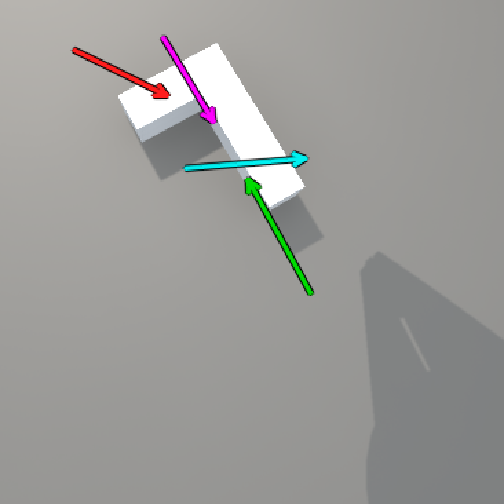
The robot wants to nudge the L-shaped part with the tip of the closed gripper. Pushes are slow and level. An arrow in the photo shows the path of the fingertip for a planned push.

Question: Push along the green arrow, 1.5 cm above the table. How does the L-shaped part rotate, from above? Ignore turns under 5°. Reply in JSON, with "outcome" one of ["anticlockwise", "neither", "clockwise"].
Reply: {"outcome": "neither"}

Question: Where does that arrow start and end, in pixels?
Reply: From (310, 293) to (248, 180)
